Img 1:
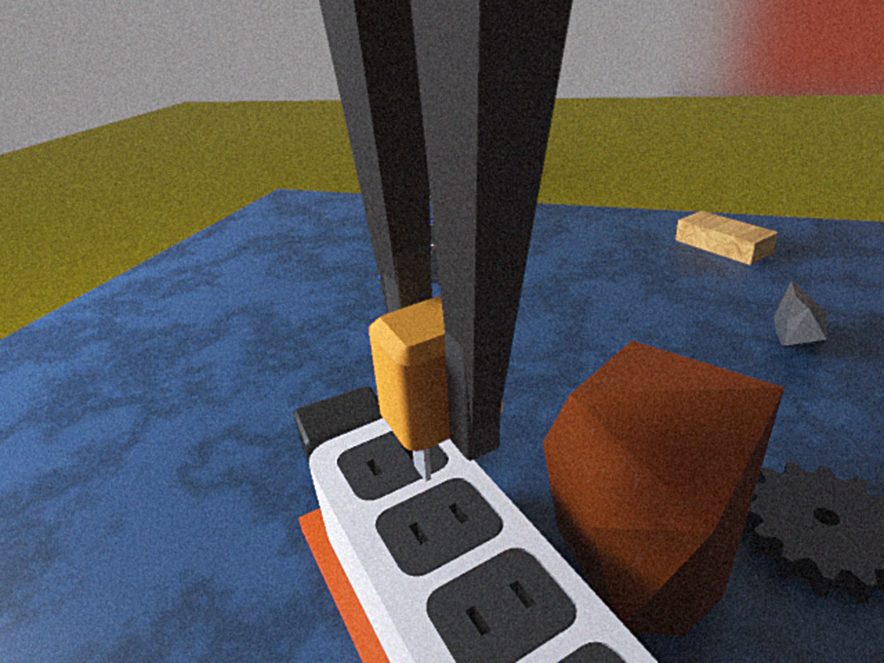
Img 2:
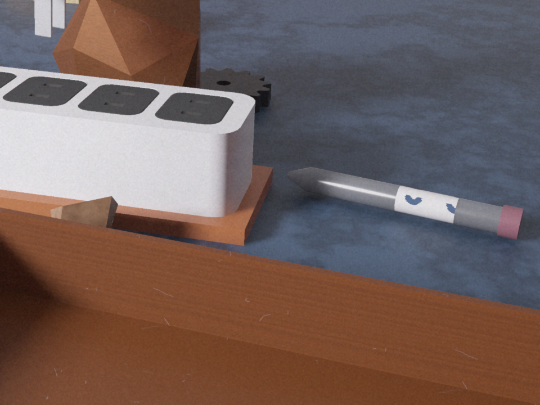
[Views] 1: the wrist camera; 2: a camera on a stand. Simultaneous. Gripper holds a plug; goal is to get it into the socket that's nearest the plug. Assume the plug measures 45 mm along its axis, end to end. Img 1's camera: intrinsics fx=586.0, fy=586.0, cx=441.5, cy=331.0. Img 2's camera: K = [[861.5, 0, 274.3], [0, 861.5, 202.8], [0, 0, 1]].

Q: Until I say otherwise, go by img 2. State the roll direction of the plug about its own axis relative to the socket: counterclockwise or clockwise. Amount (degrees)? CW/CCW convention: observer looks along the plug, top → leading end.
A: 0.0 degrees
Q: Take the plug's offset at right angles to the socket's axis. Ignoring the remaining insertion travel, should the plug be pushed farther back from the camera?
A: No.
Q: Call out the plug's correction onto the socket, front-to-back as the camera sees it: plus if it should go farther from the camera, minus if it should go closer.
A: -1.4 mm
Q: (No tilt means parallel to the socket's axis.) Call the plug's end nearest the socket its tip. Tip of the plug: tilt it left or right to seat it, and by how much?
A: Right by 3.6°
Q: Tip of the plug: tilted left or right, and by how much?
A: Left by 3.6°
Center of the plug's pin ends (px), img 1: (444, 463)
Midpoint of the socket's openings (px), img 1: (438, 522)
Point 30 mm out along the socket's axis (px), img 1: (429, 441)
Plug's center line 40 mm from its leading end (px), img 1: (437, 336)
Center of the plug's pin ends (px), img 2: (50, 31)
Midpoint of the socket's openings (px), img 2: (46, 90)
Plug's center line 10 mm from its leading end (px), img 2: (50, 6)
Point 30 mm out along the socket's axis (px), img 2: (40, 14)
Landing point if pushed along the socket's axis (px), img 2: (54, 88)
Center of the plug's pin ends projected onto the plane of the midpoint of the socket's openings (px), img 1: (450, 524)
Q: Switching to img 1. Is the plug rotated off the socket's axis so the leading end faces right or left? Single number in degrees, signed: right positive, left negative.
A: -1.6
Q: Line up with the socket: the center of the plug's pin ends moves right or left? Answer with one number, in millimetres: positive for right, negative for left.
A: -3.3
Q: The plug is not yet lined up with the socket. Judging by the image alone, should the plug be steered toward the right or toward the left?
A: Toward the left
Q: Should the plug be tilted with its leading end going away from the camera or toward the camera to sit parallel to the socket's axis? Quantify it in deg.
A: Toward, 3.6 degrees
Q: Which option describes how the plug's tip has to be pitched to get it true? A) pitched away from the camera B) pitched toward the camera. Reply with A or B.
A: B
